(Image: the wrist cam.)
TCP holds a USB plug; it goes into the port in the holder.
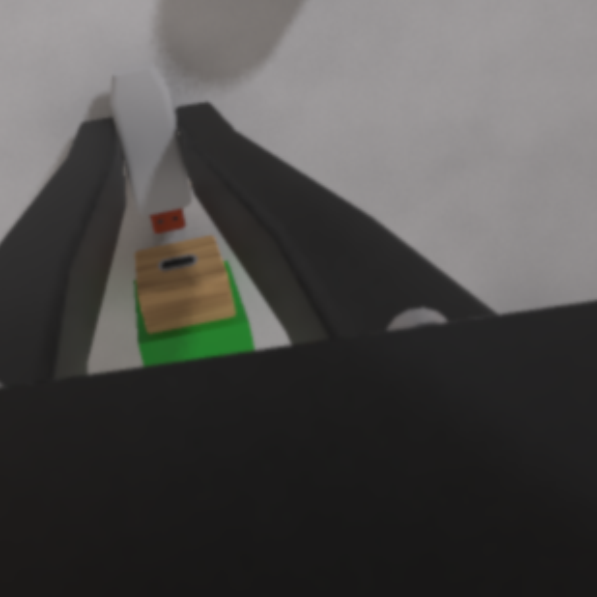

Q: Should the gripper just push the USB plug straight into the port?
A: Yes. It's lined up and straight, so guide it straight in.

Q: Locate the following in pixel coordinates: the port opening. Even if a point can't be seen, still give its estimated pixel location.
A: (177, 262)

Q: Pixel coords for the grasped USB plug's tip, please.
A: (169, 228)

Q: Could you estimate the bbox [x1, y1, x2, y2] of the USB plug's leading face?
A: [153, 223, 186, 234]

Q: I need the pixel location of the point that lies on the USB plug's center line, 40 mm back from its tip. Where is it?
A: (134, 77)

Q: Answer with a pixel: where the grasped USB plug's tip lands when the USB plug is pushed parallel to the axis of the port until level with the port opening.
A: (177, 262)
